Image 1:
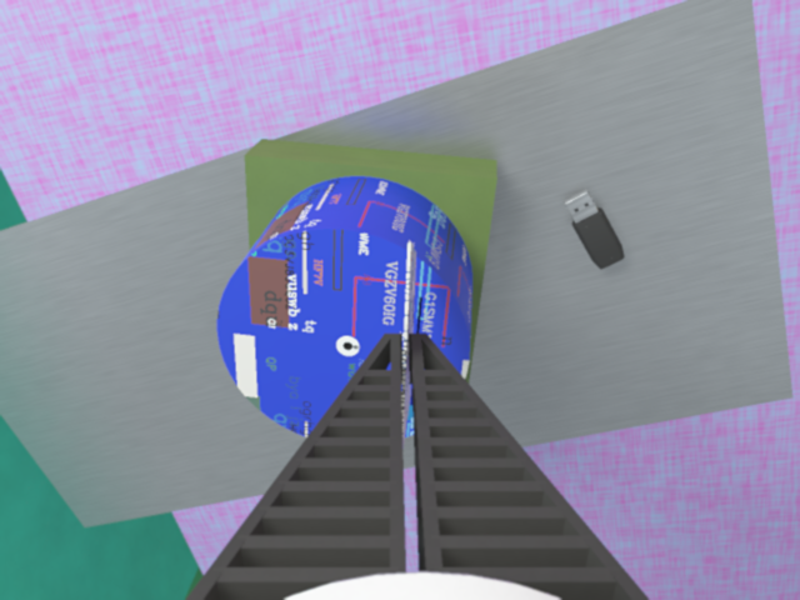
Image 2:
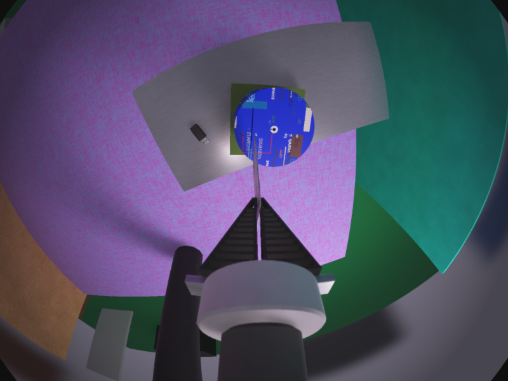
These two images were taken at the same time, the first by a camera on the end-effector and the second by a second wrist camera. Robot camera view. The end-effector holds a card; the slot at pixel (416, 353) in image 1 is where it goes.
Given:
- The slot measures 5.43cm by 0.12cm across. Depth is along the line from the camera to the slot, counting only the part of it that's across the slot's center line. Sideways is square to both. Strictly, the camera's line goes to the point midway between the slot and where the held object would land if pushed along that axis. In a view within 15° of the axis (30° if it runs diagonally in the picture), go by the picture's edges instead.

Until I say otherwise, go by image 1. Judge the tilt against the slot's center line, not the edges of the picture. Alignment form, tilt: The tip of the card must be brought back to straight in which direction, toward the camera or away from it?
The tip must be brought back 27° toward the camera.

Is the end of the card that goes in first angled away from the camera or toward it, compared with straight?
away

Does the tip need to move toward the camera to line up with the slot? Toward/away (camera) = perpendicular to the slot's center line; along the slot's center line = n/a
no

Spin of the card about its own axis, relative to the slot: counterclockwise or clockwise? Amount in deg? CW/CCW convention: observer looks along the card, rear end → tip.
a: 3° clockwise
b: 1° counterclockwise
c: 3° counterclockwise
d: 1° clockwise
c

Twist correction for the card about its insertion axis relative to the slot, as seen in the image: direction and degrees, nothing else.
clockwise 3°

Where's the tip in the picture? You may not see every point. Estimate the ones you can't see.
(412, 325)

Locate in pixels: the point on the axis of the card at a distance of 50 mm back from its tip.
(408, 337)

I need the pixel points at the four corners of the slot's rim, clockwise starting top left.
(419, 299), (422, 299), (413, 403), (410, 403)

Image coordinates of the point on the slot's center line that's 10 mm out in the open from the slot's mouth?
(413, 367)

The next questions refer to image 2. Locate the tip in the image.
(253, 152)

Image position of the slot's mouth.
(252, 128)

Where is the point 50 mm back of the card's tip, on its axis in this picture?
(256, 185)

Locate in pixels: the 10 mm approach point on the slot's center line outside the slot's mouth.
(252, 130)

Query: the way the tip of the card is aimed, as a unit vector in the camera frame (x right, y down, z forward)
[-0.05, -0.83, 0.55]

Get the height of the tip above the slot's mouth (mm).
19.2 mm

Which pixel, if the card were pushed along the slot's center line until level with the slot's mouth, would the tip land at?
(252, 147)

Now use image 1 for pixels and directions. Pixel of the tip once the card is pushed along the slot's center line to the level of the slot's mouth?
(416, 300)

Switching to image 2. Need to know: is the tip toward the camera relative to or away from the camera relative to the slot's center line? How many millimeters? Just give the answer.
away, 23.3 mm

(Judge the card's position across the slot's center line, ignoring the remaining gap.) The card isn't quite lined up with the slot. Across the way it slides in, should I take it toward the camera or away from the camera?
toward
